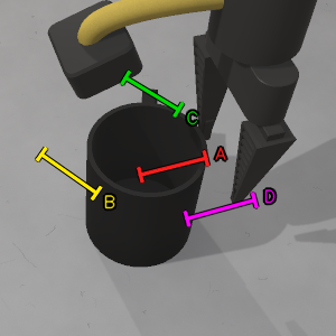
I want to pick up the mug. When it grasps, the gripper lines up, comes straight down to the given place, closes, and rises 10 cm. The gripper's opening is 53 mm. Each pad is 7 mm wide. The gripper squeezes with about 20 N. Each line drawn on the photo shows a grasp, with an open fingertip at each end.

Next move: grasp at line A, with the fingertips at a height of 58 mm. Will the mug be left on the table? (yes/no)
no
